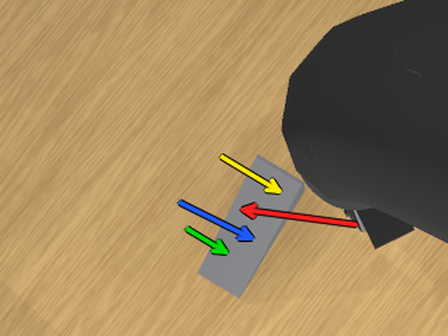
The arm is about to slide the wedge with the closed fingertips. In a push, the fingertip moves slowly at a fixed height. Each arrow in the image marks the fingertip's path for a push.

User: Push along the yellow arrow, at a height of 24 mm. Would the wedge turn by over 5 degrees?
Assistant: Yes.

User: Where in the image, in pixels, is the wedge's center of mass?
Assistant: (259, 213)
